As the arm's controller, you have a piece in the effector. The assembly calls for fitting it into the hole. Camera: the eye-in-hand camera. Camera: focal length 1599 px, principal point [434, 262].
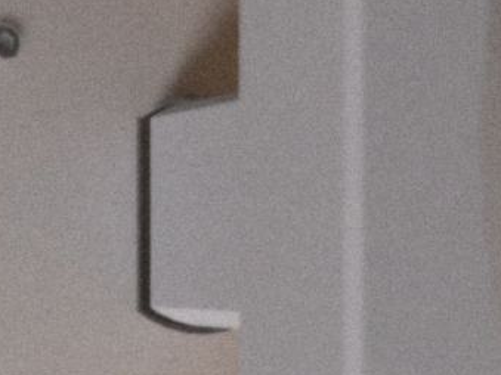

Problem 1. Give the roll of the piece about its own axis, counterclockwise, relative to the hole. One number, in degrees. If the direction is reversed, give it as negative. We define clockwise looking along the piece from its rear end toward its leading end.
0

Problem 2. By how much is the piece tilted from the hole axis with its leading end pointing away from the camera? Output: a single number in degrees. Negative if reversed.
0

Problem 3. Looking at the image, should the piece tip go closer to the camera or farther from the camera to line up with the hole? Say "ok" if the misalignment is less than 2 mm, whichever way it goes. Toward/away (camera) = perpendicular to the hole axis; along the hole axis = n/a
ok

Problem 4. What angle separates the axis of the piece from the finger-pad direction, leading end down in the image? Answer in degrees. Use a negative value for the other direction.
0
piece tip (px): [210, 213]
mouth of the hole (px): [205, 213]
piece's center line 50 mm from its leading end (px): [446, 198]
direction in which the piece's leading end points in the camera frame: [-0.53, 0.00, 0.85]
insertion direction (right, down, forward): [-0.53, 0.00, 0.85]
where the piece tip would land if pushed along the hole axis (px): [205, 213]
